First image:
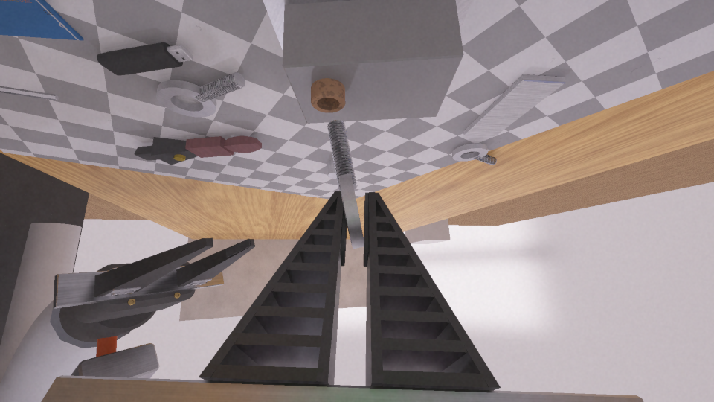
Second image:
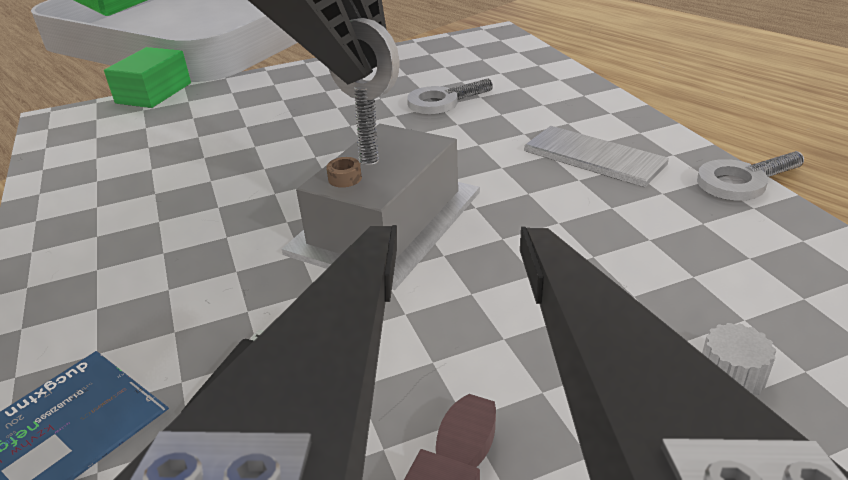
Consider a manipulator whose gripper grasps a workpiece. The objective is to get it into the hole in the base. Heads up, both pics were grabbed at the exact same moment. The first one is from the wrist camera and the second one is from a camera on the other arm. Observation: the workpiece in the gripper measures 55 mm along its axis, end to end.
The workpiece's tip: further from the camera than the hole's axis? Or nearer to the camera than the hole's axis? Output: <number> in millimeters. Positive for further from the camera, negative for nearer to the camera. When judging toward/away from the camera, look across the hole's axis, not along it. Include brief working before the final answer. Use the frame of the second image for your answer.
The second image: tip at [368, 161], hole at [343, 164]
The first image: tip at [336, 124], hole at [328, 104]
Let g be the gap along the axis, d the offset away from the second image's camera, and s the offset to the right in the second image
s ≈ 10.3 mm
In the second image it looks -0.3 mm out along the axis: 0.88 g + 0.48 d - 0.01 s = -0.3
In the first image it looks 8.4 mm out along the axis: 0.84 g - 0.38 d + 0.39 s = 8.4
Solving: g = 2.8 mm, d = -5.5 mm
=> -5.5
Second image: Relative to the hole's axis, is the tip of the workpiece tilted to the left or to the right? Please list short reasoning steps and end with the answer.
Tip at [368, 161]
50 mm back along its center line: [360, 31]
If it were straight, that would be at [354, 37]
The difference has a component of 6.8 px to the right
At about 2.79 px/mm, that's 6.8 / 2.79 = 2.4 mm
Its back end leans asin(2.4 / 50) = 3° that way, so its tip points to the left
=> Left
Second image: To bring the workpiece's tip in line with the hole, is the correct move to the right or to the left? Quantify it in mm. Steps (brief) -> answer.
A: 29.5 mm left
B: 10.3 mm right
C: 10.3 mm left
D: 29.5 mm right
Tip at [368, 161], hole at [343, 164]
Gap along the axis ≈ 2.8 mm
Pushed straight in, it lands at [369, 168]
Its miss has a component of 25.8 px to the right
Scale that way ≈ 2.5 px/mm
Offset = 25.8 / 2.5 = 10.3 mm
=> C
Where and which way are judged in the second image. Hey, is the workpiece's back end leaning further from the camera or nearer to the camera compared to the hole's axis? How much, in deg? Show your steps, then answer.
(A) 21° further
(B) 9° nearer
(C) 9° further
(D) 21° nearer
If it were straight, the workpiece would be seen about 61° from end-on
It's seen about 70° from end-on
Its back end leans 70 - 61 = 9° further from the camera, so its tip points nearer to the camera
=> C
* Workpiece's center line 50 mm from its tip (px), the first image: [356, 236]
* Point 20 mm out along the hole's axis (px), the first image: [328, 150]
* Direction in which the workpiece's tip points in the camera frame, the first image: [-0.18, -0.94, 0.29]
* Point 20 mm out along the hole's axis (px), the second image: [336, 119]
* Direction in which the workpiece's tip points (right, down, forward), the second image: [0.03, 0.89, 0.45]
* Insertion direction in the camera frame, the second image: [0.05, 0.81, 0.58]
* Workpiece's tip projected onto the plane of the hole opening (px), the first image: [335, 118]
